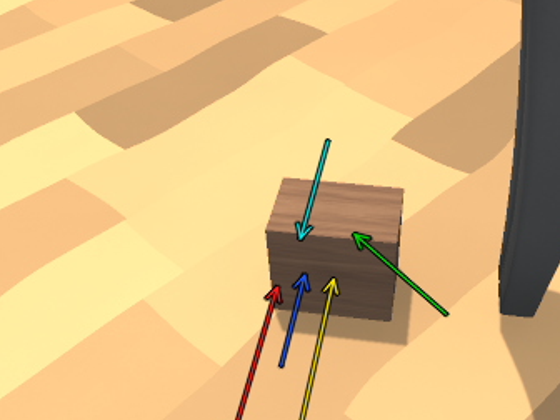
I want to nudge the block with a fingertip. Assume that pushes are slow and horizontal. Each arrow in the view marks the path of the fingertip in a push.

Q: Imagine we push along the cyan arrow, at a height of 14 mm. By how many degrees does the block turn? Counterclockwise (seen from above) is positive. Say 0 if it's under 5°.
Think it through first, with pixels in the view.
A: The push goes from (327, 140) to (300, 238).
In the view, it goes mostly down.
The center of mass is at (337, 250).
The push's line passes left of the center of mass.
Pushing down, left of the center of mass, turns it counterclockwise.
Answer: 45
